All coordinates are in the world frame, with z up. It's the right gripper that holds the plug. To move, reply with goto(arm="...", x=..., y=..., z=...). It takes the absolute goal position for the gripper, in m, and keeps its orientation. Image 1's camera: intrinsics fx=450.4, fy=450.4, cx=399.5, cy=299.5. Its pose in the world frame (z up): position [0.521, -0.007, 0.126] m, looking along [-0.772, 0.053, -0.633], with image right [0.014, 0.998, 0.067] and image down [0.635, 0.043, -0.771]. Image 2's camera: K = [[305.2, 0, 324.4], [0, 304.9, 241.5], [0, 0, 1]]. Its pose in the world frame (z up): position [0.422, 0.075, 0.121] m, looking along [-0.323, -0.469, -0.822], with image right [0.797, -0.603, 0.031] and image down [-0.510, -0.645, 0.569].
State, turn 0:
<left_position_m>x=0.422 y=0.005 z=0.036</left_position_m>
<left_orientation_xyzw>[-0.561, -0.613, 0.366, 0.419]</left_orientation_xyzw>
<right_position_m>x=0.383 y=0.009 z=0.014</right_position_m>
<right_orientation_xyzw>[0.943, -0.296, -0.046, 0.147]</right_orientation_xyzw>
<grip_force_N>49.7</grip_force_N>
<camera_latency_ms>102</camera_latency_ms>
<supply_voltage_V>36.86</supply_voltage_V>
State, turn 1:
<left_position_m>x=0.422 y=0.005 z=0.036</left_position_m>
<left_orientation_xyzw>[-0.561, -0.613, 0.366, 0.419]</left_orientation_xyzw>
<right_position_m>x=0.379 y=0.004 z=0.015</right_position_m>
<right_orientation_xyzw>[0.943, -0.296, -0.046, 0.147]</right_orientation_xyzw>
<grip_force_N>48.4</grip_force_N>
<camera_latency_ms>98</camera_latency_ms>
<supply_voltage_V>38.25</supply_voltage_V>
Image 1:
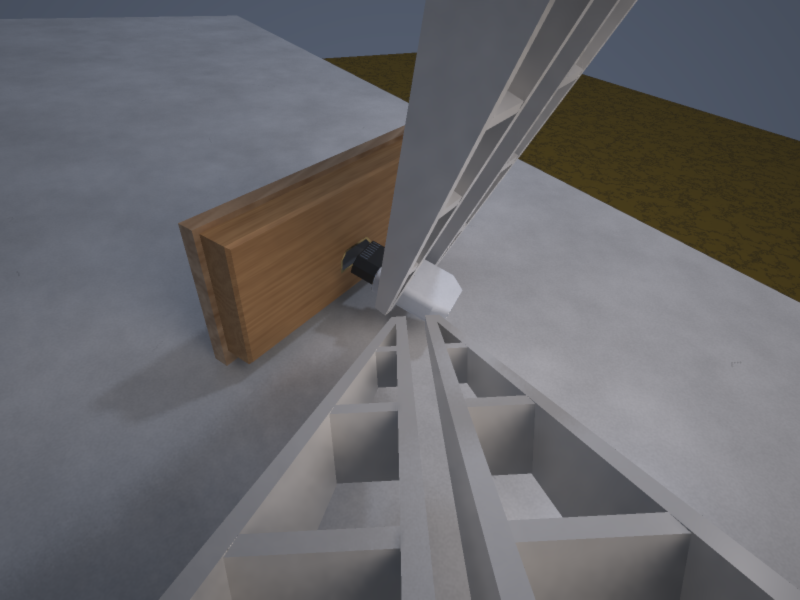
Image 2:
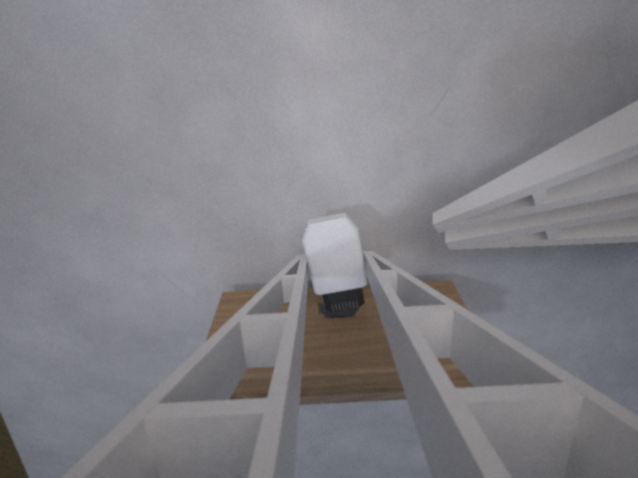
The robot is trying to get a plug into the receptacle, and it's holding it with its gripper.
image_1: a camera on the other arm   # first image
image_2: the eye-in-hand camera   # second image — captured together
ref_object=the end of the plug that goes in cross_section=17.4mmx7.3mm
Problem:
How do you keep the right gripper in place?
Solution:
goto(arm="right", x=0.379, y=0.004, z=0.015)
